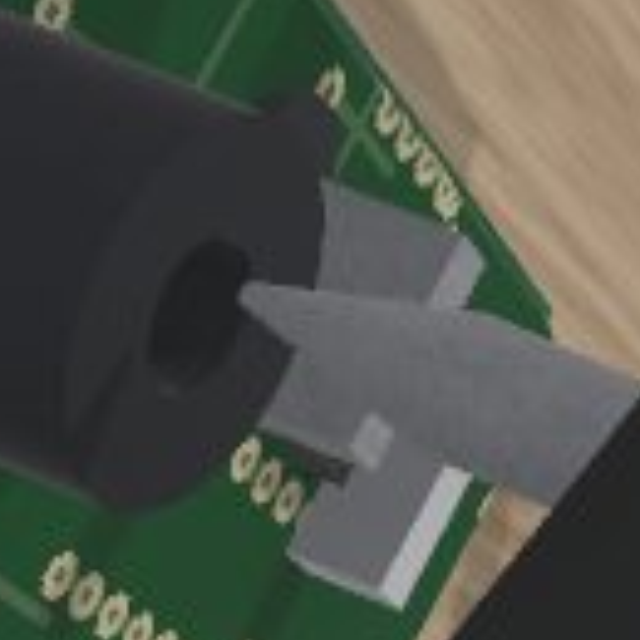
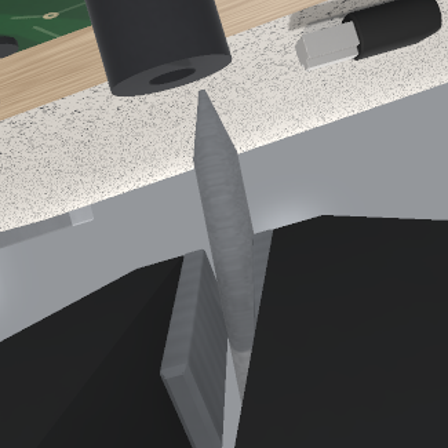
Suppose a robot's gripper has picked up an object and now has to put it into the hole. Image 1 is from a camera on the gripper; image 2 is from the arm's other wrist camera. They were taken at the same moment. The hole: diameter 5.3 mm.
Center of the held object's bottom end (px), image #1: [245, 292]
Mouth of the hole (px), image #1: [200, 315]
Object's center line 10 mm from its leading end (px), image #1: [547, 424]
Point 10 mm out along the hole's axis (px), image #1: [490, 431]
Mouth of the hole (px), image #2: [172, 76]
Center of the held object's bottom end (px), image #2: [201, 90]
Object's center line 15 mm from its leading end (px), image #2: [230, 231]
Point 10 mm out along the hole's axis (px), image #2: [199, 167]
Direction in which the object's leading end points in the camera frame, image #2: [-0.20, -0.98, 0.08]
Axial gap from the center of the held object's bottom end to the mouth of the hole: 2 mm
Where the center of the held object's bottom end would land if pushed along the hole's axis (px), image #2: [195, 70]
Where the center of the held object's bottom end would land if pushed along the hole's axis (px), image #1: [179, 266]
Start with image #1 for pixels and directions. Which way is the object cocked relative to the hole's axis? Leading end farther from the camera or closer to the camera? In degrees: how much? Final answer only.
5° closer
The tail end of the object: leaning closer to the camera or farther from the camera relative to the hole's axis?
Farther
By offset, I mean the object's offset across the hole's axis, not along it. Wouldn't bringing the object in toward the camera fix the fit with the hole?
No
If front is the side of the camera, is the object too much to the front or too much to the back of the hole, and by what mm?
Too much to the front, 2 mm.
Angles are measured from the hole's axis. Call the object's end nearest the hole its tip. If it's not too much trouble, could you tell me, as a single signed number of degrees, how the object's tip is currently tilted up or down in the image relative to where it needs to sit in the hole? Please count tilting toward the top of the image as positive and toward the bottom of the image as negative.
+2°
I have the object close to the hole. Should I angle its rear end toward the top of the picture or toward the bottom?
Top
